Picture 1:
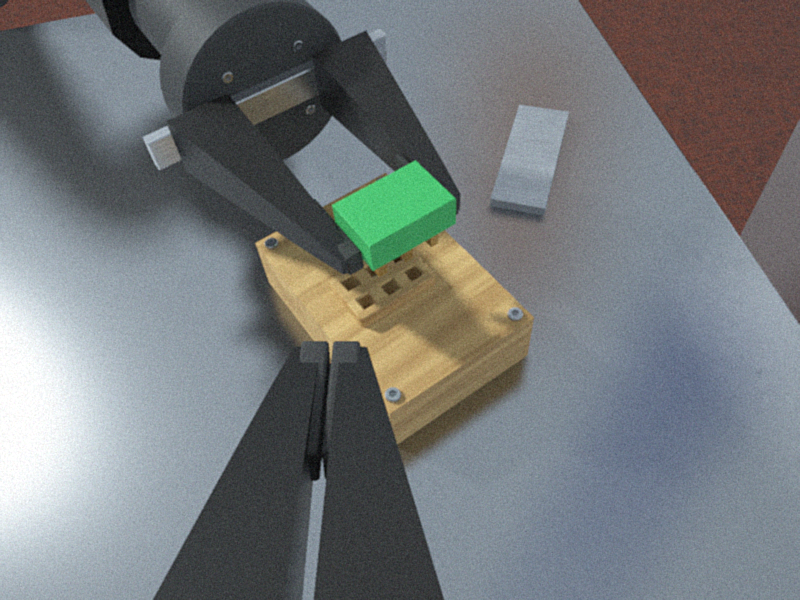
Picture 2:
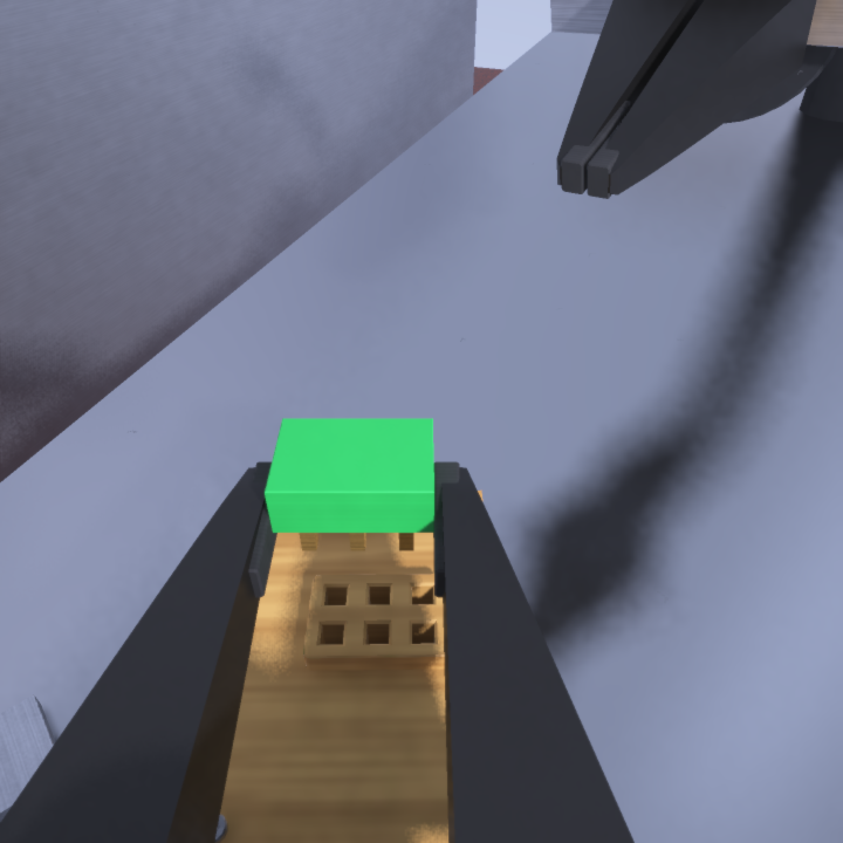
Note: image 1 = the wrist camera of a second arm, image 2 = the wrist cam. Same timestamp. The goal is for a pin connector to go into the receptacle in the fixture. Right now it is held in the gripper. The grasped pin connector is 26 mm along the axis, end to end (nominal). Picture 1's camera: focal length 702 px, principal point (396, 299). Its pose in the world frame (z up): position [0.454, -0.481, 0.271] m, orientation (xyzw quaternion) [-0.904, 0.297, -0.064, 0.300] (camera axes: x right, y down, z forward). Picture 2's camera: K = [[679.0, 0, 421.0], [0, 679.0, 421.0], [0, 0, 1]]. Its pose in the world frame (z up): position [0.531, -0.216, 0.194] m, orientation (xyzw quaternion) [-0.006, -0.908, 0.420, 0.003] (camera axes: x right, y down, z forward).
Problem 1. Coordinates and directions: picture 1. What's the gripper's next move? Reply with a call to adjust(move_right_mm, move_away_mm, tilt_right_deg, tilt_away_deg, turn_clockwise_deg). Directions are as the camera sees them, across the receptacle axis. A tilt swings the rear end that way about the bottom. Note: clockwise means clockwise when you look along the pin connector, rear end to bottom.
adjust(-7.8, 5.6, 0, 0, -1)

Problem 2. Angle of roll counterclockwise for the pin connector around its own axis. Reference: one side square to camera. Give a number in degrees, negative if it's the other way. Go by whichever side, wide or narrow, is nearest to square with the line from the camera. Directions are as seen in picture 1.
30
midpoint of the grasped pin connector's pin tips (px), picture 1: (398, 247)
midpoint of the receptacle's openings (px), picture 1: (382, 277)
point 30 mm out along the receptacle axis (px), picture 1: (375, 230)
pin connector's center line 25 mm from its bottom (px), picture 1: (393, 203)
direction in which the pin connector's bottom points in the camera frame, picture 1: [0.06, 0.58, 0.81]
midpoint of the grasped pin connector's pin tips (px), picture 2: (360, 526)
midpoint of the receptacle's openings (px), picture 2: (378, 612)
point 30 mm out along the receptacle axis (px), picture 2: (373, 540)
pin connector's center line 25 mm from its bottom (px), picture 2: (353, 455)
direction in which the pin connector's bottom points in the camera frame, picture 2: [0.00, 0.76, 0.65]
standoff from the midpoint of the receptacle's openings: 25 mm
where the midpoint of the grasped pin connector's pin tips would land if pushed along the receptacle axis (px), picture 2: (365, 585)
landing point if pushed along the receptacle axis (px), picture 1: (401, 285)

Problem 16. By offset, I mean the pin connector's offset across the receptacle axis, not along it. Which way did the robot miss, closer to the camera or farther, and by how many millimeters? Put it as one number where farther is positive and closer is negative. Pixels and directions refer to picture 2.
+9 mm

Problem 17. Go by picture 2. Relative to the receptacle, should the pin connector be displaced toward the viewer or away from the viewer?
Toward the viewer

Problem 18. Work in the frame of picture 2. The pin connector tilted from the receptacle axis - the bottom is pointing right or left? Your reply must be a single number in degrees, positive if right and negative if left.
0

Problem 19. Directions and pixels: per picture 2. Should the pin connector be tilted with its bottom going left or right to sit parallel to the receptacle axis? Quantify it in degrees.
0°
